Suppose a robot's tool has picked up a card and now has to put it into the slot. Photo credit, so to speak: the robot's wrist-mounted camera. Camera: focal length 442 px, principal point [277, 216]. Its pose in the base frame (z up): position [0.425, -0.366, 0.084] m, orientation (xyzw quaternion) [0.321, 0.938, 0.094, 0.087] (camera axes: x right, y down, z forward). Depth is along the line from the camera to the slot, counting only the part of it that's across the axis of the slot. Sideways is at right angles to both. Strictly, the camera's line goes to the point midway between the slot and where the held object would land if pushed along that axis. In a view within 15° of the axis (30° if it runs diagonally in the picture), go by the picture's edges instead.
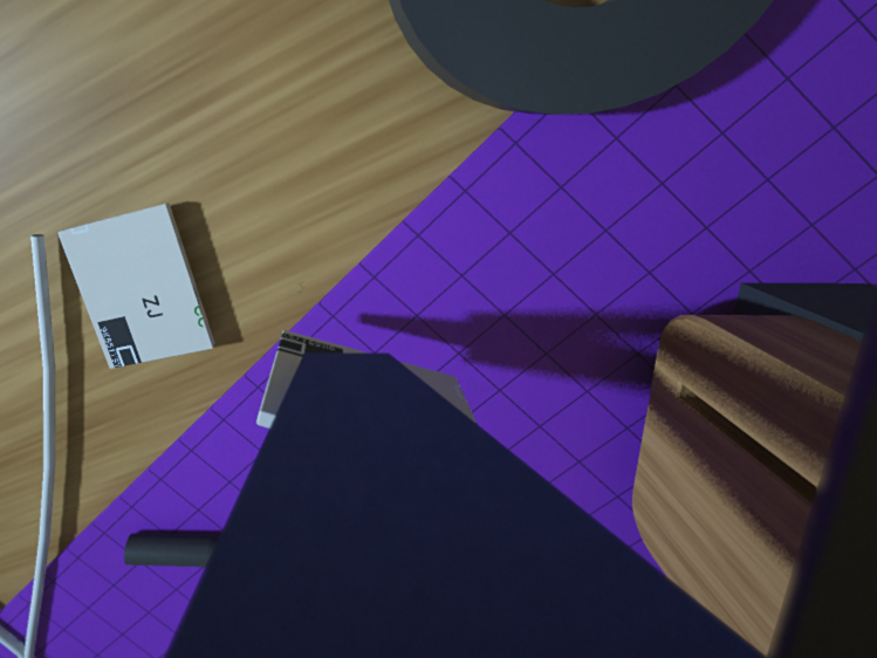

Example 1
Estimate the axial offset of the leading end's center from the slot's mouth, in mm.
37.0
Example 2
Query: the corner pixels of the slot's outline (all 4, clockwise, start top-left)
[679, 384], [843, 510], [838, 527], [677, 397]
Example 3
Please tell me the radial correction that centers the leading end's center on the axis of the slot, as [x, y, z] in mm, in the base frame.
[0.5, 0.7, 0.2]
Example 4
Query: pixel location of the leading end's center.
[474, 426]
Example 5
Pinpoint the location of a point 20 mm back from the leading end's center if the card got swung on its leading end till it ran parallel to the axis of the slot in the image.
[342, 421]
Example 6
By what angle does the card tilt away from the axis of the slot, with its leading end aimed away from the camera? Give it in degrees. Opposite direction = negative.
7.0
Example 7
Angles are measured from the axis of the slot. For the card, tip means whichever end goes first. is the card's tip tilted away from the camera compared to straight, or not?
yes
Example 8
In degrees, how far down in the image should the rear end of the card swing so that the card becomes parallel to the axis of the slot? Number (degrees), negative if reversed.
12.9
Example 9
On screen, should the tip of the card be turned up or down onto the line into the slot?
up
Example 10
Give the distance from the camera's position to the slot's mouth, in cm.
9.8 cm
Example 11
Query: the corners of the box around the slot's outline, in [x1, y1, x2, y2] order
[677, 384, 843, 527]
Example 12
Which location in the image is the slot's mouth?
[744, 442]
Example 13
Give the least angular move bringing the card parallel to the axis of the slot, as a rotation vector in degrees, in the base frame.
[-2, -2, 14]
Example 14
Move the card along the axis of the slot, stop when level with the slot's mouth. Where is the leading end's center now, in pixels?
[744, 436]
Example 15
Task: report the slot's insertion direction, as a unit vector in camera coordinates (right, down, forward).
[0.99, -0.01, -0.11]
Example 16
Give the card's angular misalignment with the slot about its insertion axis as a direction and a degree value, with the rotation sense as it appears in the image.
anticlockwise 1.6 deg
